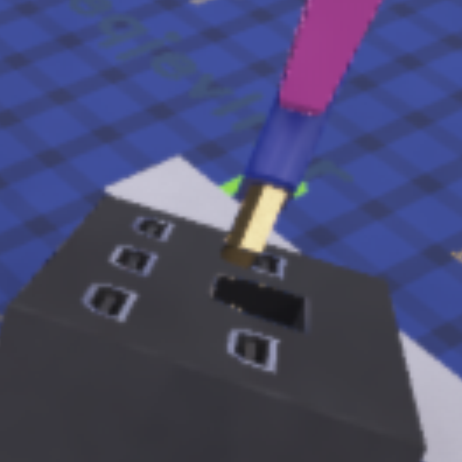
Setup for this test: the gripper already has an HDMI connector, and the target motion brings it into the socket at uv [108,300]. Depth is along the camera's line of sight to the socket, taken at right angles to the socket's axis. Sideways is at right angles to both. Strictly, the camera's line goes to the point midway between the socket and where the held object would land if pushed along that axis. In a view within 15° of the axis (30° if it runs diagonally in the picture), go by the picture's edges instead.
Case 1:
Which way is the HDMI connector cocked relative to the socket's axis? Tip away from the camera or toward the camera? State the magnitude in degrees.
toward, 21.9°
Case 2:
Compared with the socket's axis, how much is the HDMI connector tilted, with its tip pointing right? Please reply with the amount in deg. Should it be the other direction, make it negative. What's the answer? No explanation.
-1.4
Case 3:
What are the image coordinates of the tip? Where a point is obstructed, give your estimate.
(237, 257)
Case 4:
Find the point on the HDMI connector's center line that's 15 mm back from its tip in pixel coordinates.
(280, 154)
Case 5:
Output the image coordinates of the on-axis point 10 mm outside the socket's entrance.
(131, 237)
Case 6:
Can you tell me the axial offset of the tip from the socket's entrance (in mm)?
12.8 mm
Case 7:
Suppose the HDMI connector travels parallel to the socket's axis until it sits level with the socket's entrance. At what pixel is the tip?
(203, 341)
